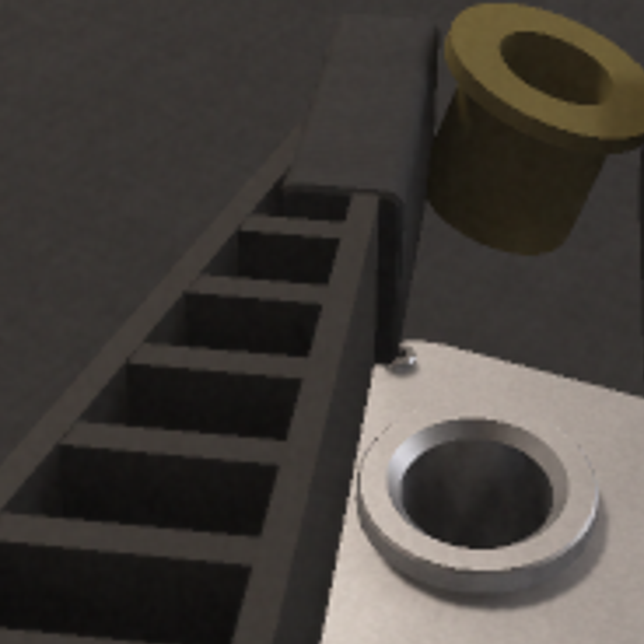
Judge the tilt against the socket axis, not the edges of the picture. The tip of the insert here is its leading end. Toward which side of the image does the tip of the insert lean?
Left
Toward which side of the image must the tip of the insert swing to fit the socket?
Right
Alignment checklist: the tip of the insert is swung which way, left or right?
left
